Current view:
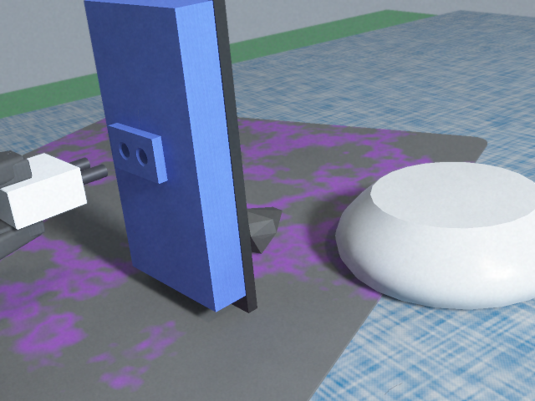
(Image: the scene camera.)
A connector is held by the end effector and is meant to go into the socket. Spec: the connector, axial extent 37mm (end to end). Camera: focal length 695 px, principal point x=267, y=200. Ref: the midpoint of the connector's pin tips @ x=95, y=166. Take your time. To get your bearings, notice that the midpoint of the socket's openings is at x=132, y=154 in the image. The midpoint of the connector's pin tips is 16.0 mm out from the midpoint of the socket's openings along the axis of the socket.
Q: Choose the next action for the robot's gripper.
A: It's lined up and straight, so slide it straight in.

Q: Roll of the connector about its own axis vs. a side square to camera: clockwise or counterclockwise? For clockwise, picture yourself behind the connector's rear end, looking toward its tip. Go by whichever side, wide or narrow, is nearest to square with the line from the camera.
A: Clockwise

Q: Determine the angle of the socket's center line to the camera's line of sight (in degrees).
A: 62

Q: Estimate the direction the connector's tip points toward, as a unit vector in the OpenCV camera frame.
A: [0.72, -0.33, 0.61]

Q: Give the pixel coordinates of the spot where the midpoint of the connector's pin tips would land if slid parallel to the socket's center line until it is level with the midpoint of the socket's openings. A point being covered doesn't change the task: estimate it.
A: x=132, y=153

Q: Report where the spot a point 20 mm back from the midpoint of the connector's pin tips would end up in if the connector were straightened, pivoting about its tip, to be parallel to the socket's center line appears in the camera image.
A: x=44, y=184
